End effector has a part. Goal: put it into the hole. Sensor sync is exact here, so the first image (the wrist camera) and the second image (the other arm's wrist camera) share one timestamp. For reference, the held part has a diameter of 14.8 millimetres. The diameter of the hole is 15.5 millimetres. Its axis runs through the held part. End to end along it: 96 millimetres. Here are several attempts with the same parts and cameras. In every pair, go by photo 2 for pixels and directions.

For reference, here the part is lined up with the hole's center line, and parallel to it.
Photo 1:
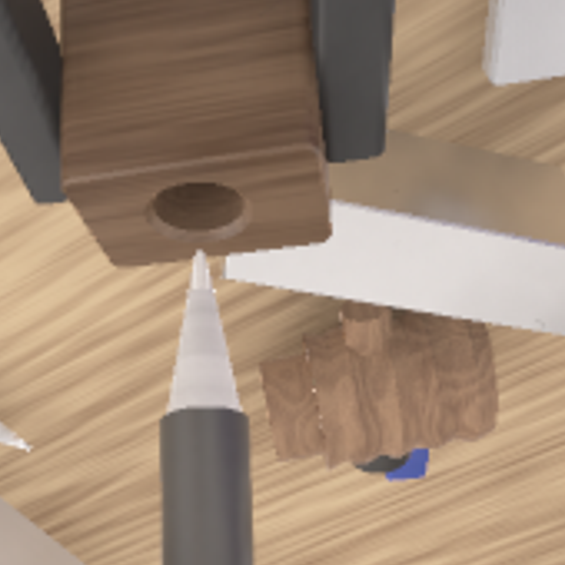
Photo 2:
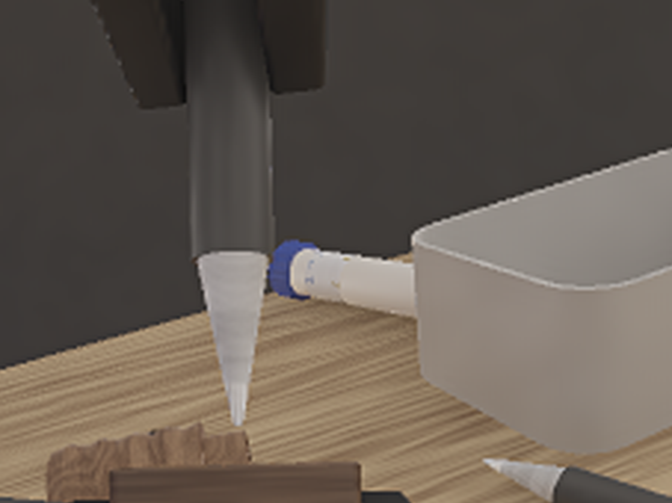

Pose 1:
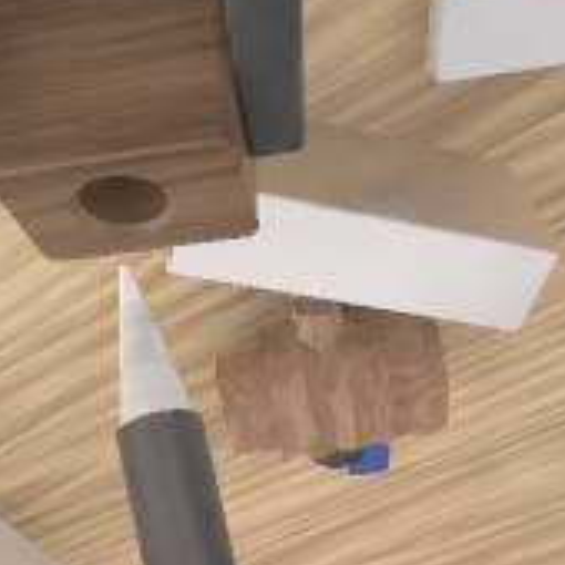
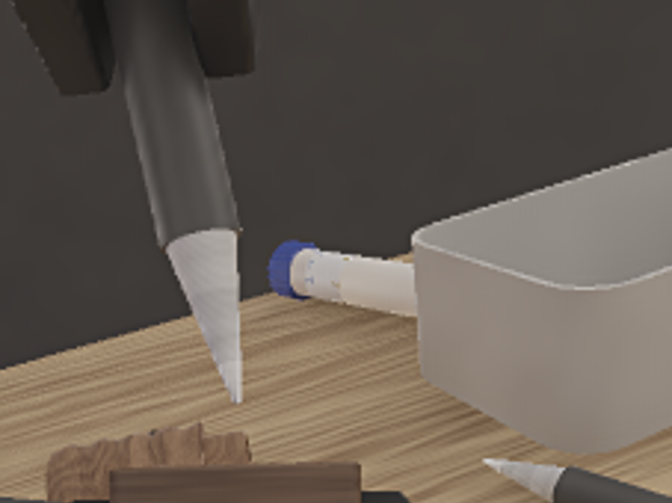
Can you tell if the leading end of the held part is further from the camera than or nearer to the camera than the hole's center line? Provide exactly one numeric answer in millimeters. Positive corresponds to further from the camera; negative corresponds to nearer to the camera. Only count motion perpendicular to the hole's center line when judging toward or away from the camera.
0.0

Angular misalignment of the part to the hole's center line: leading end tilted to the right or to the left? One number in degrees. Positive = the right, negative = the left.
11
